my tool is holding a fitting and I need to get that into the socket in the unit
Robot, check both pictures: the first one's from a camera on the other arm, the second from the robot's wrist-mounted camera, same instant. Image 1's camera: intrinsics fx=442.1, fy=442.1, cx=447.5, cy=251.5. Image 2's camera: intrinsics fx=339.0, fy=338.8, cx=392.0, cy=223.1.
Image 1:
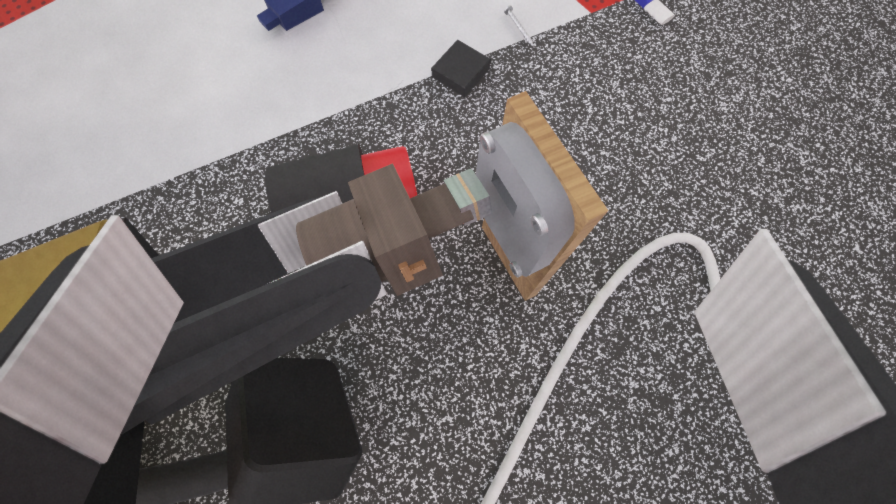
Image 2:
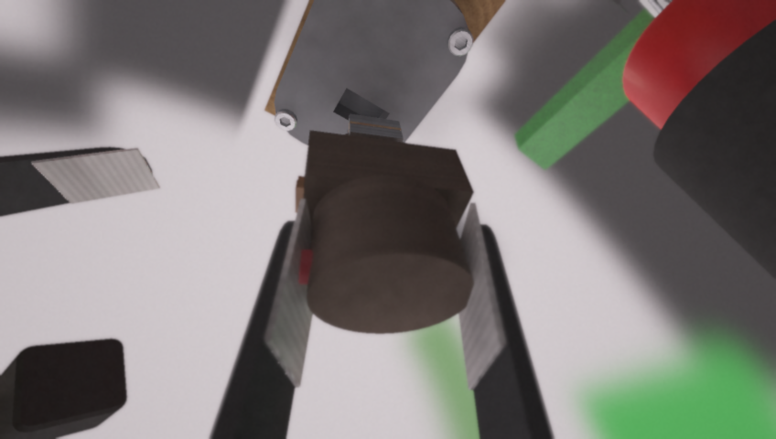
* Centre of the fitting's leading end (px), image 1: [482, 190]
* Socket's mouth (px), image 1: [503, 193]
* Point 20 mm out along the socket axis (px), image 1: [448, 219]
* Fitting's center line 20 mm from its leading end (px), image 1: [425, 215]
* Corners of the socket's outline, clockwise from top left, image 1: [494, 168], [517, 206], [513, 217], [491, 181]
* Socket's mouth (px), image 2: [361, 112]
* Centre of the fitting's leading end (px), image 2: [372, 129]
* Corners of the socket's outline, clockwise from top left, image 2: [346, 87], [389, 113], [374, 134], [332, 111]
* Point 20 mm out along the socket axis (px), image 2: [358, 151]
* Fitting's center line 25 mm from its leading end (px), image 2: [378, 183]
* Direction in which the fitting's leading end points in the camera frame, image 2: [-0.11, -0.71, 0.70]
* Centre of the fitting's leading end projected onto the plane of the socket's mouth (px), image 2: [372, 119]
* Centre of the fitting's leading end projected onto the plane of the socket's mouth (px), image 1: [497, 183]
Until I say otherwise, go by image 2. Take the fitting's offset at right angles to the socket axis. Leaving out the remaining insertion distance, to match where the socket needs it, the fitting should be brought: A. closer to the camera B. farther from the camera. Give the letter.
A
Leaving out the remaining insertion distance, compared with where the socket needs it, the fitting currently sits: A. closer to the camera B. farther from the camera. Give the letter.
B
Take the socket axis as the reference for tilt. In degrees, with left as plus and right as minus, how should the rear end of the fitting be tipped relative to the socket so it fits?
+5°
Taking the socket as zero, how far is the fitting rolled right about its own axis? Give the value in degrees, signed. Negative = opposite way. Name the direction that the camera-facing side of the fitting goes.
-21
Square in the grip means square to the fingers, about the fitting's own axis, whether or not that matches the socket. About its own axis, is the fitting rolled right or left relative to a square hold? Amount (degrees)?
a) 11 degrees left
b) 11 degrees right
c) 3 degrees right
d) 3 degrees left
b
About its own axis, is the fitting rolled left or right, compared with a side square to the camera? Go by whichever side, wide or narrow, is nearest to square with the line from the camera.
Right
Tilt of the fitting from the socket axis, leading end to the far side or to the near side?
Far side
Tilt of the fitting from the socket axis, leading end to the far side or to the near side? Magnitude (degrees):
2 degrees to the far side
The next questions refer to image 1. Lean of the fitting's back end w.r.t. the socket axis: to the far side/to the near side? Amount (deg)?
5 degrees to the far side
